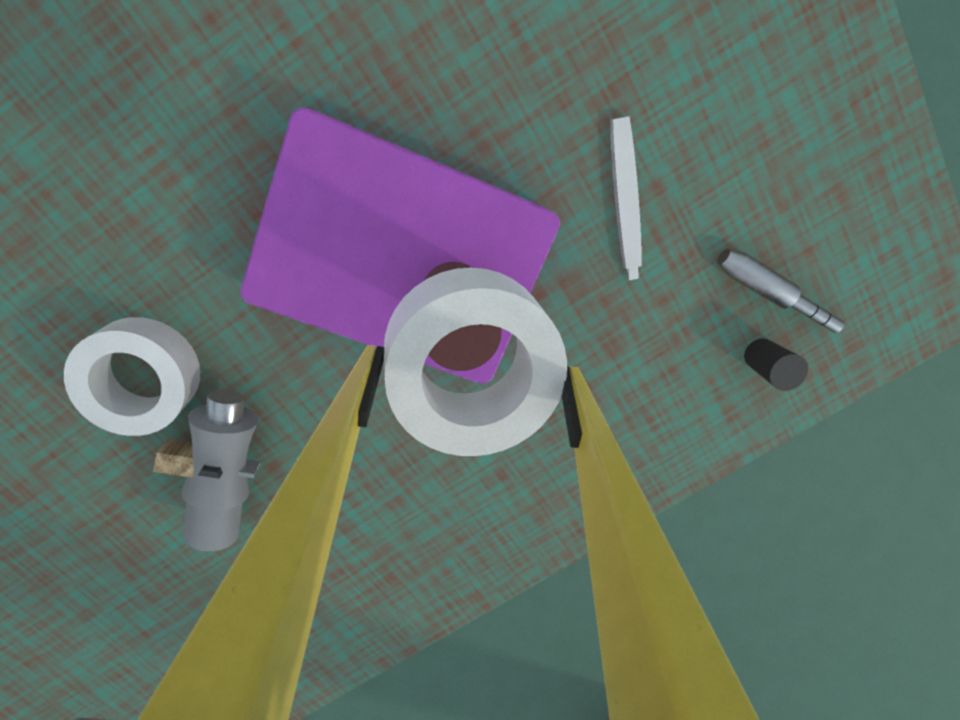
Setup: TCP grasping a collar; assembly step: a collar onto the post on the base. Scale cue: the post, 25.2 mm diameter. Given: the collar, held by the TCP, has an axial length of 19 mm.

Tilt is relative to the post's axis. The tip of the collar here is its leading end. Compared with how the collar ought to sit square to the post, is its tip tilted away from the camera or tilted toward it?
Toward it
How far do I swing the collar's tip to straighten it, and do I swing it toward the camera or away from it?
3.5°, away from the camera
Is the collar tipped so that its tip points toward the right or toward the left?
Its tip points toward the left.
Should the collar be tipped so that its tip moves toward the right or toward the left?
Its tip should move toward the right.
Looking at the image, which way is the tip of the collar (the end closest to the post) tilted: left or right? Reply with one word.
left
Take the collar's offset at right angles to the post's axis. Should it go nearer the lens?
No
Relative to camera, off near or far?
Near
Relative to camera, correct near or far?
Far
